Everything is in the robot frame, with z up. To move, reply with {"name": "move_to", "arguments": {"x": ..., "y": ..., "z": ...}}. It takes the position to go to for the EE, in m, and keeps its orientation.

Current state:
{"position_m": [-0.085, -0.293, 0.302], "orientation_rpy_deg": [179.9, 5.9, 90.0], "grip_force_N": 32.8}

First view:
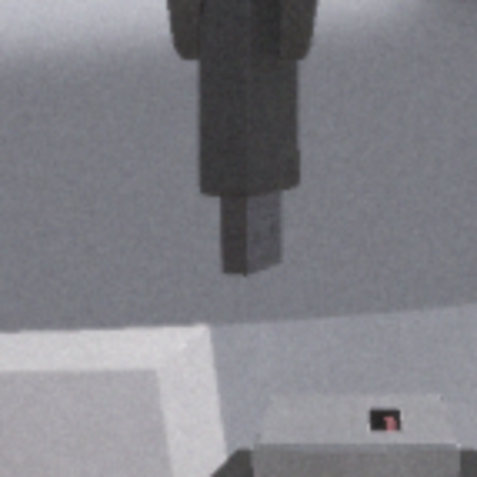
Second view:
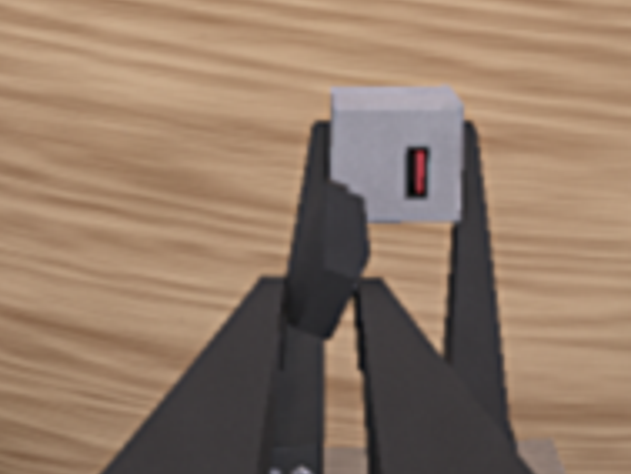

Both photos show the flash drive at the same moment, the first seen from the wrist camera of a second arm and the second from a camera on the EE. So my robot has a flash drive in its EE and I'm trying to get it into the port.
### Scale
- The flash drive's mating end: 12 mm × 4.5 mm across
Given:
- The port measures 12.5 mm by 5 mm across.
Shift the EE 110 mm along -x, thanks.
{"name": "move_to", "arguments": {"x": -0.195, "y": -0.293, "z": 0.302}}
